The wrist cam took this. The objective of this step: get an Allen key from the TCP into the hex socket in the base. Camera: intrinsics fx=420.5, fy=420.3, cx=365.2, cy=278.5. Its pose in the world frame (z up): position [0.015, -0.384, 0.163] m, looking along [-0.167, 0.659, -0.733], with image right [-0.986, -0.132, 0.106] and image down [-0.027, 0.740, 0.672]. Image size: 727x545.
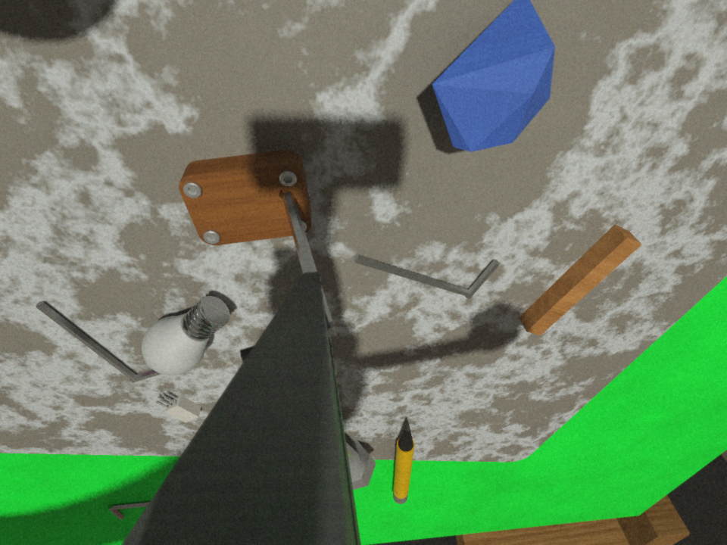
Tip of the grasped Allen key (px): (287, 196)

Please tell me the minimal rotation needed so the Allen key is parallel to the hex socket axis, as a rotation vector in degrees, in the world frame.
[1, 11, 0]

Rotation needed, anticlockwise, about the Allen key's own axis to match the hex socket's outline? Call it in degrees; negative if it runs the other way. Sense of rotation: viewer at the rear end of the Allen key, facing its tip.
-3

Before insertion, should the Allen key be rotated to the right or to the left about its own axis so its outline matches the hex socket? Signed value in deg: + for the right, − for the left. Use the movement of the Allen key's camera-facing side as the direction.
+3
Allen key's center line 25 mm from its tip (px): (298, 234)
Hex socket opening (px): (285, 194)

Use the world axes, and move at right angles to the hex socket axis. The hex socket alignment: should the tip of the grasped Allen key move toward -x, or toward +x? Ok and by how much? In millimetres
1.1 mm +x
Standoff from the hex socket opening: 1.6 mm

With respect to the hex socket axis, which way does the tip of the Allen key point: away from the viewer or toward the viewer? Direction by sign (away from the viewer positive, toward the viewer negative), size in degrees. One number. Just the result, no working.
-1

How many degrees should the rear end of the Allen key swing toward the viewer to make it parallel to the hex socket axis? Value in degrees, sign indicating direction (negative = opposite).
+1
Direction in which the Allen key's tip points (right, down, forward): [-0.29, -0.68, 0.67]
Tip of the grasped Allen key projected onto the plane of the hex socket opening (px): (287, 194)
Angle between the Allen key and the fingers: 17°

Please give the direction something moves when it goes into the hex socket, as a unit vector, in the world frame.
[0.00, 0.00, -1.00]

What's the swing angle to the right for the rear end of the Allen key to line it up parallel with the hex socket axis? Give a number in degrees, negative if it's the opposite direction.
-11

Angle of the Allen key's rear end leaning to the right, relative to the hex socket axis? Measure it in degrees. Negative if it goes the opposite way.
+11
